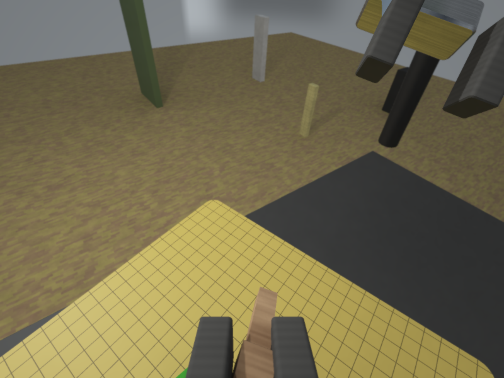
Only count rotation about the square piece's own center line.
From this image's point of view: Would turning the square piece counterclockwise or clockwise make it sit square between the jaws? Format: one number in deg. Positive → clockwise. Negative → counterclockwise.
-16
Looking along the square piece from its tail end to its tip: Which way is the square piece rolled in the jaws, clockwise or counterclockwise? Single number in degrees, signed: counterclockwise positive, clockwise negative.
-16
